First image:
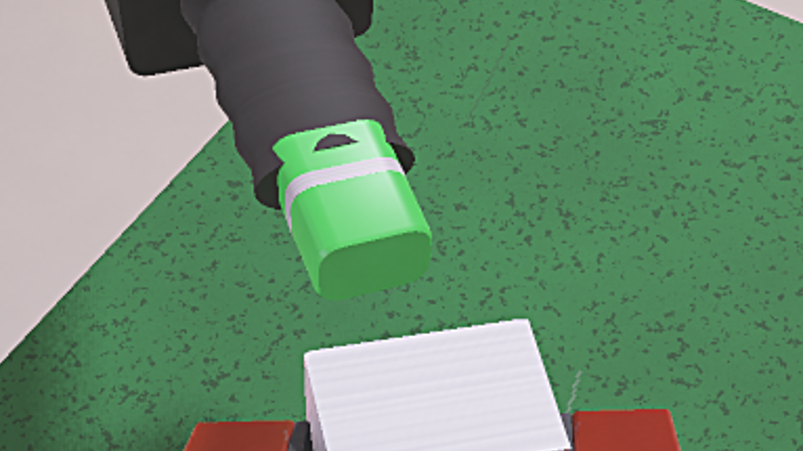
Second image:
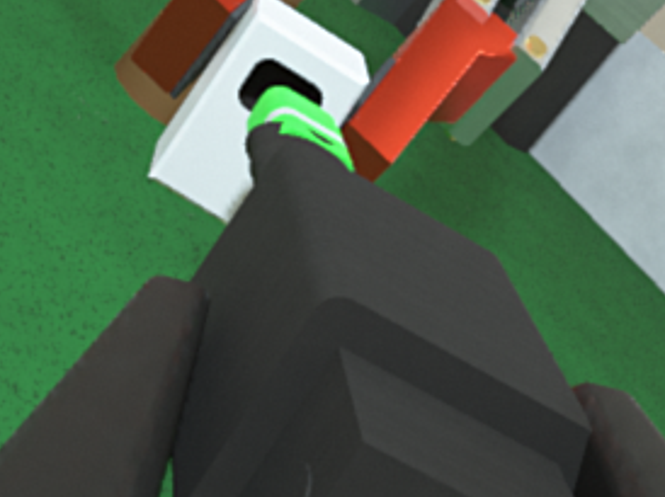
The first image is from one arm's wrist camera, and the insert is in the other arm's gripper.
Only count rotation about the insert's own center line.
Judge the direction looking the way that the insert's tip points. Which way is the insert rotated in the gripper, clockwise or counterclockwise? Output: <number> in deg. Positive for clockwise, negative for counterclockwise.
20
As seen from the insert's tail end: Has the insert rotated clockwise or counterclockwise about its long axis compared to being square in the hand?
Clockwise
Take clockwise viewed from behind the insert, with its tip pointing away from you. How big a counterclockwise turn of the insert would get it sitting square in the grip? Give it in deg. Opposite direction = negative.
20
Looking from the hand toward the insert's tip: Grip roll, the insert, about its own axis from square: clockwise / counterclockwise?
Clockwise
